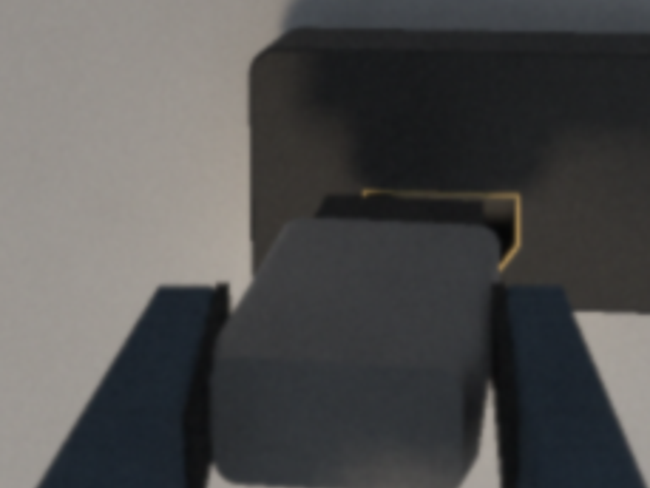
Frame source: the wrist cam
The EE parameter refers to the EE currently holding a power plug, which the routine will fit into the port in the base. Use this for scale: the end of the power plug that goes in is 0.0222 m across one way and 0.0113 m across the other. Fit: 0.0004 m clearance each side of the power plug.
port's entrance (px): (440, 234)
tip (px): (405, 234)
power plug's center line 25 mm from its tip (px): (377, 313)
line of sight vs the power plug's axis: 23°
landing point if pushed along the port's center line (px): (417, 202)

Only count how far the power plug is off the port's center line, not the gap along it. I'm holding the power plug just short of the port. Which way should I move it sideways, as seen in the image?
Right.

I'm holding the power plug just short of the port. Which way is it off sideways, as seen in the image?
Left.

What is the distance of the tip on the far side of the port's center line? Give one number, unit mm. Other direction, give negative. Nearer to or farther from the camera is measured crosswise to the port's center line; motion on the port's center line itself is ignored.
-3.3

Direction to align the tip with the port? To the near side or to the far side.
far side

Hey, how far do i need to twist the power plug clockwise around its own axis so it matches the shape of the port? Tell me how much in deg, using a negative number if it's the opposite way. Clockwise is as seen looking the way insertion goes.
0

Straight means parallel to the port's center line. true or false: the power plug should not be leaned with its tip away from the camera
false

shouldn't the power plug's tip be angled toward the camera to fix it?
no
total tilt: 4°
